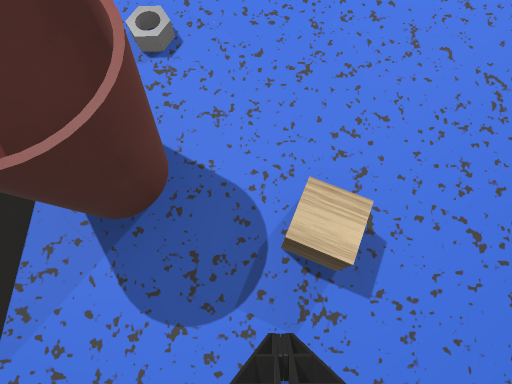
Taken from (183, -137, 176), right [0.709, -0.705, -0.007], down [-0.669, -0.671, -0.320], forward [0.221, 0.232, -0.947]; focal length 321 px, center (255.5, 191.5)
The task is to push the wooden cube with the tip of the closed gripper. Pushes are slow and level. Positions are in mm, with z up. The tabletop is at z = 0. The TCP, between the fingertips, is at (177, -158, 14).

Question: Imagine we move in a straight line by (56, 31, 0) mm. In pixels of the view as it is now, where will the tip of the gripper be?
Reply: (312, 216)

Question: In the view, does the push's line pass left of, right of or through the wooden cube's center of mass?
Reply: Left of it

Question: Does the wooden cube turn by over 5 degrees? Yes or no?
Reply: Yes

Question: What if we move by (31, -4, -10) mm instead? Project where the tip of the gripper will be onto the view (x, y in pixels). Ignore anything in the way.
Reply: (328, 301)

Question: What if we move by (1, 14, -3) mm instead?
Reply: (260, 320)

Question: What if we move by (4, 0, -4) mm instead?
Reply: (285, 338)

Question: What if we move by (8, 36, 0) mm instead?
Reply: (237, 275)
